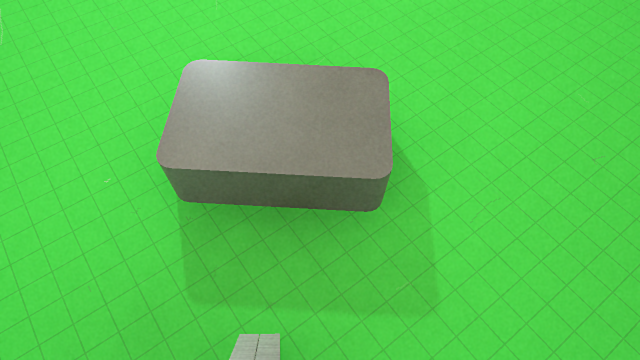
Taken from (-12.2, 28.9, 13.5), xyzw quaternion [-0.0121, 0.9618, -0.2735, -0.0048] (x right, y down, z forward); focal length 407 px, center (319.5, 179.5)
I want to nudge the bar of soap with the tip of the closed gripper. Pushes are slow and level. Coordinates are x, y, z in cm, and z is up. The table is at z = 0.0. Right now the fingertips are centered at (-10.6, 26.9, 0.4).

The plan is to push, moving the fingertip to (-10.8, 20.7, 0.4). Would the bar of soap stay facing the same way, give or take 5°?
Yes.

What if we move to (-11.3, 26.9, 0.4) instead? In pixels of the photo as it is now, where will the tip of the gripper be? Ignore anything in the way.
(284, 350)

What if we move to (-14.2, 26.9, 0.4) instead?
(383, 354)

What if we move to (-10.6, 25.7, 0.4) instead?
(264, 310)
